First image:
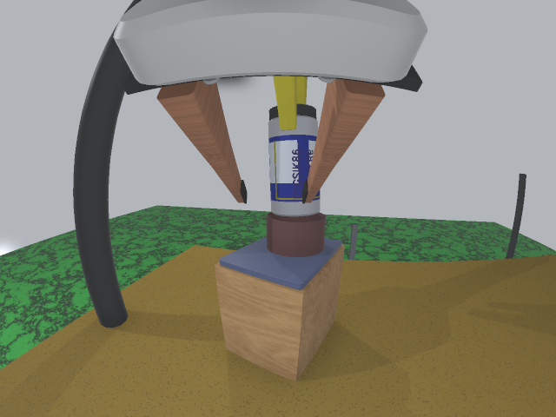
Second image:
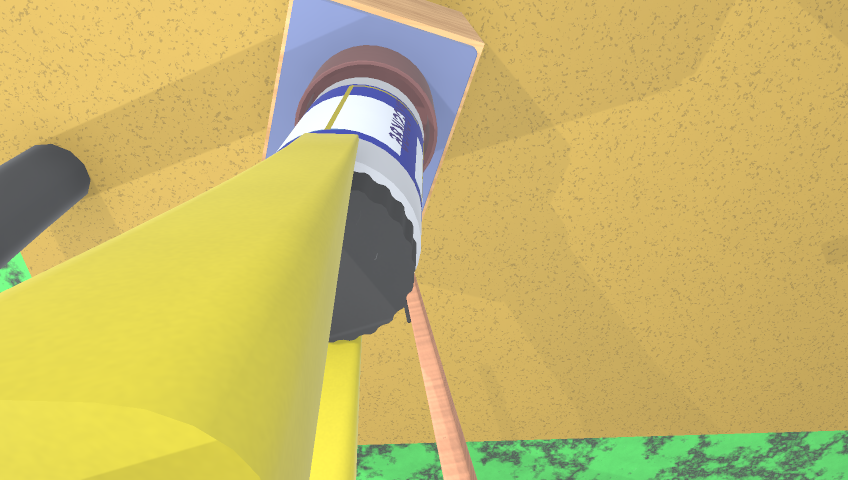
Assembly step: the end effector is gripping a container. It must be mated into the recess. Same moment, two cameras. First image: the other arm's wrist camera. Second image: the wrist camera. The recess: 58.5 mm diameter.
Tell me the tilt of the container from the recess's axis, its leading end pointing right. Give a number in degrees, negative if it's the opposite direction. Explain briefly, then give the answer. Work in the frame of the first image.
Leading end at x=295, y=212
50 mm back along its center line: x=294, y=166
If it were straight, that would be at x=296, y=166
The difference has a component of 1.9 px left
At about 0.93 px/mm, that's 1.9 / 0.93 = 2.0 mm
Its tail end leans asin(2.0 / 50) = 2° that way, so its leading end points right
=> 2
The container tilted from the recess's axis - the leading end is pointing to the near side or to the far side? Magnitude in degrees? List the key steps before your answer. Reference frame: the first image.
If it were straight, the container would be seen about 78° from end-on
It's seen about 80° from end-on
Its tail end leans 80 - 78 = 2° to the far side, so its leading end points to the near side
=> 2° to the near side
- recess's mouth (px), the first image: x=296, y=215
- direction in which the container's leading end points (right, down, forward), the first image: [0.03, 0.99, 0.16]
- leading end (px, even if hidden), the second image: x=364, y=136
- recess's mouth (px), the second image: x=366, y=134
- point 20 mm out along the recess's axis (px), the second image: x=363, y=149
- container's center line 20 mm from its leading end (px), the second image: x=359, y=151
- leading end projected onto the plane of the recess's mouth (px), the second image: x=365, y=134
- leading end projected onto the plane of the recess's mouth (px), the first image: x=295, y=215
